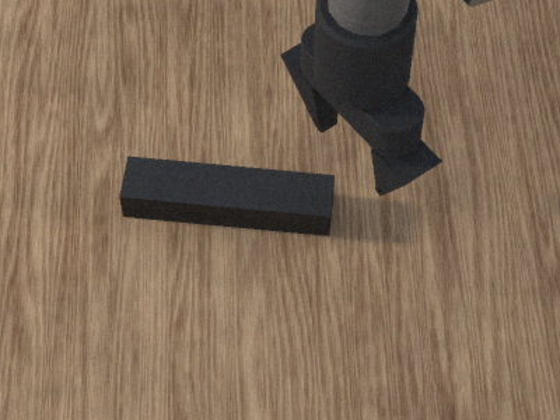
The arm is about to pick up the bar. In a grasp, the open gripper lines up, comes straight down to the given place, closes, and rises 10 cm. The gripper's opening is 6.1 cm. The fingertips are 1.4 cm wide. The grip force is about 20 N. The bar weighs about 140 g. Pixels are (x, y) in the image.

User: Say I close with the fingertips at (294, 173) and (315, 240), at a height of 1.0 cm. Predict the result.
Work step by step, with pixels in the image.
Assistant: Way in: clear.
The fingers overlap it by 1.6 cm from their tips.
Width at the pads: 4.4 cm
Once gripped, the pads press on it about 20° from head-on.
Weight: about 140 g
Center of mass: (228, 196), 5.7 cm horizontally from the middle of where it's gripped
That's more twist than the pads can resist.
Answer: It swings in the fingers, since they grip too far from its center of mass.
